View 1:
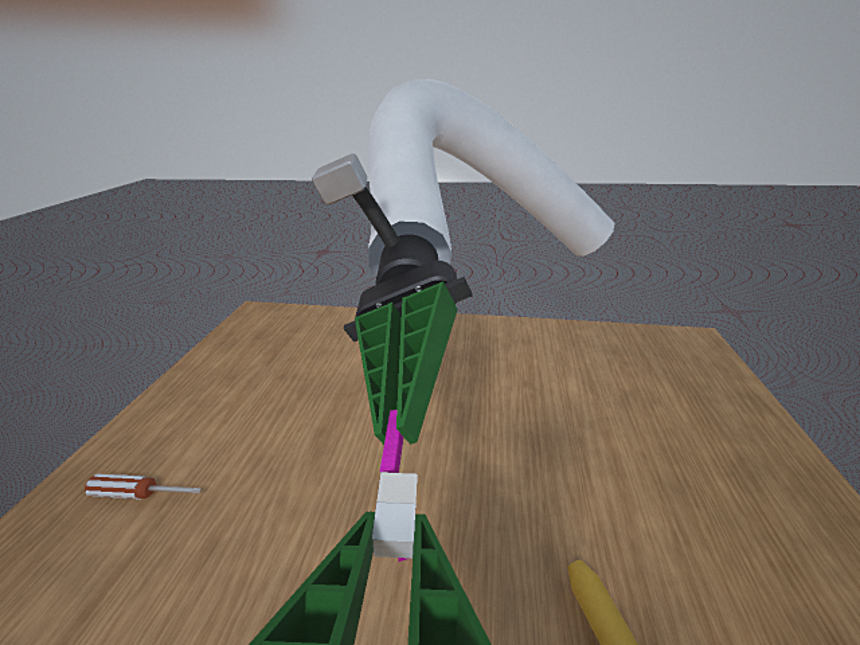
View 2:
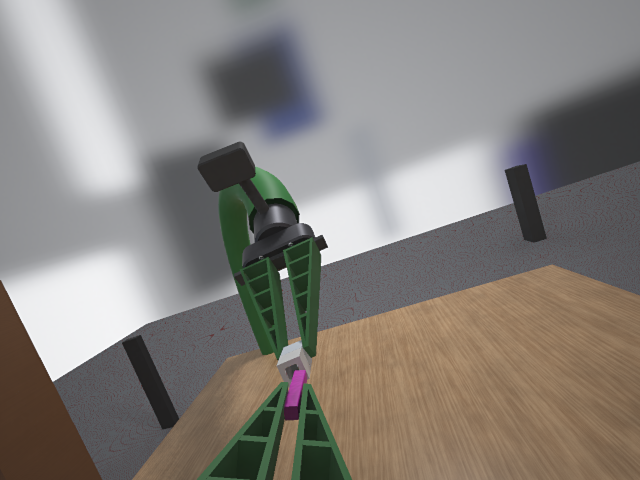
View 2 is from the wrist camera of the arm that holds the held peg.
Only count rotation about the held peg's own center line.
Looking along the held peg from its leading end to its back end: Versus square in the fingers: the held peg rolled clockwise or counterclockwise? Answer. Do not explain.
clockwise
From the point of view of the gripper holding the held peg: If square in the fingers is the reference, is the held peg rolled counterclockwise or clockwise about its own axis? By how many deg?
counterclockwise, 11 degrees
